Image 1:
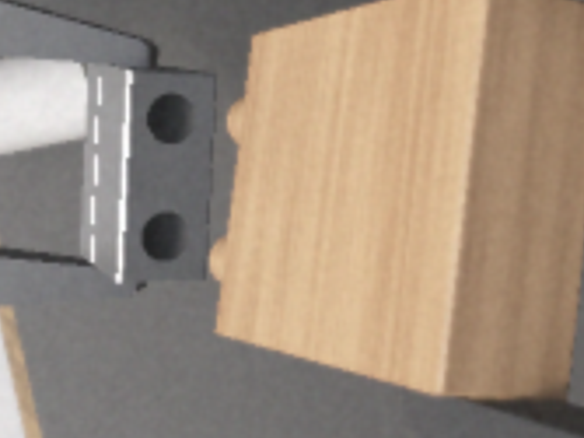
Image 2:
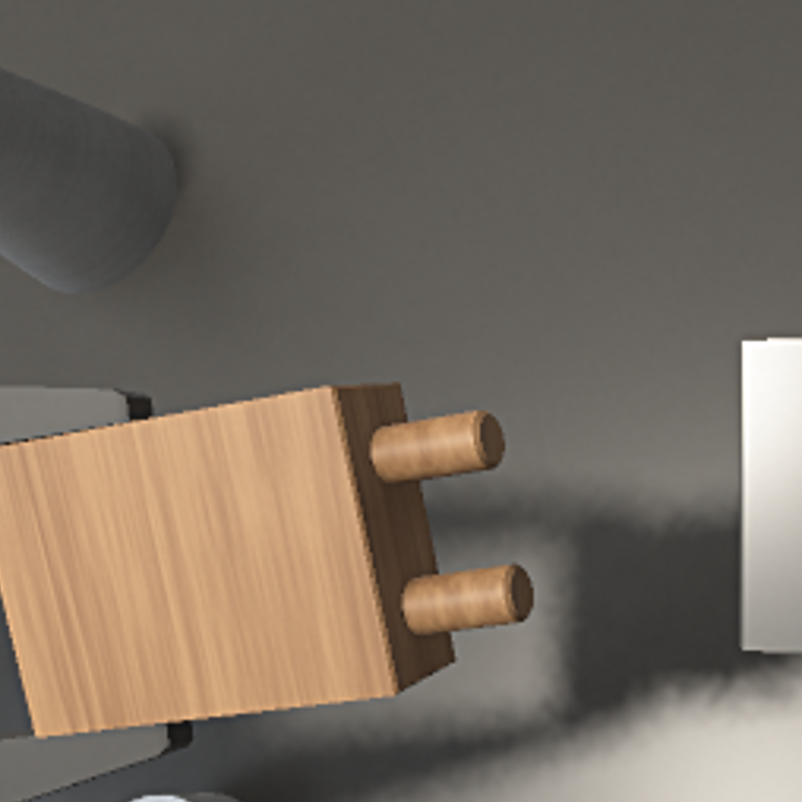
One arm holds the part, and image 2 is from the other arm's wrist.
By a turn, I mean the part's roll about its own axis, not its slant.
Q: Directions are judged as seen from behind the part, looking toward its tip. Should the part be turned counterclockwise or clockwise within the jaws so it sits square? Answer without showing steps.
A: Counterclockwise

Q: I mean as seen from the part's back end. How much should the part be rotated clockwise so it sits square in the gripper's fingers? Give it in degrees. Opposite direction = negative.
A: -7

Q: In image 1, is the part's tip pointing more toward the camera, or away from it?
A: Away
